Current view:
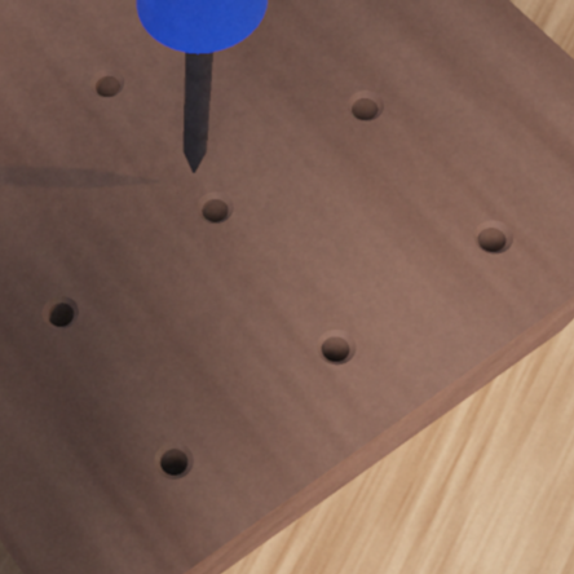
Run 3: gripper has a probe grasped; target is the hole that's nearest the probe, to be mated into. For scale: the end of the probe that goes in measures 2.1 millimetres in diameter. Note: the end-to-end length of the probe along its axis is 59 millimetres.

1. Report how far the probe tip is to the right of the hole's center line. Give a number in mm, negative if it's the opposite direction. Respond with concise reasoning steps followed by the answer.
Tip at (193, 172), hole at (215, 207)
Gap along the axis ≈ 1.6 mm
Pushed straight in, it lands at (193, 182)
Its miss has a component of 23.5 px to the left
Scale that way ≈ 11.01 px/mm
Offset = 23.5 / 11.01 = 2.1 mm
So: -2.1
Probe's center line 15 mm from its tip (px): (199, 43)
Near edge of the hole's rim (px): (214, 219)
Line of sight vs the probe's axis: 36 degrees
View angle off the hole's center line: 33 degrees
